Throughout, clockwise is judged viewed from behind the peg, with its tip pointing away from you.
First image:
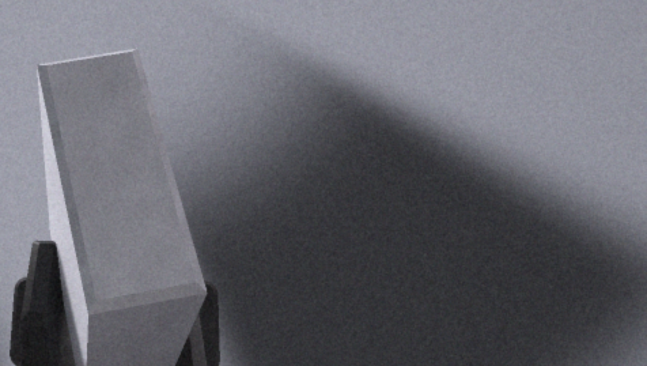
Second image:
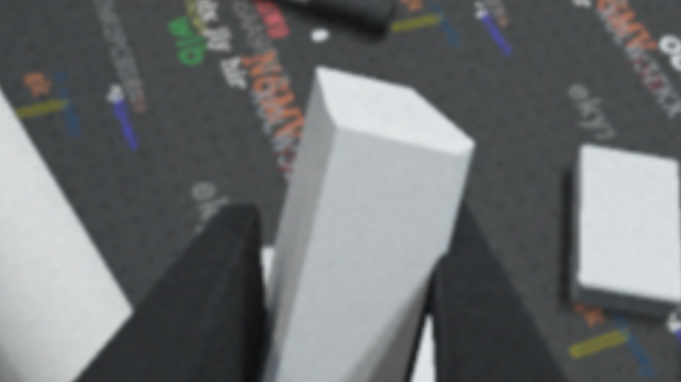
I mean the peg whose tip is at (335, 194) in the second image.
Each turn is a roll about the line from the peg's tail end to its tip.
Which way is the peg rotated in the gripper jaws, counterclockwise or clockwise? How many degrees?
clockwise, 15.2 degrees
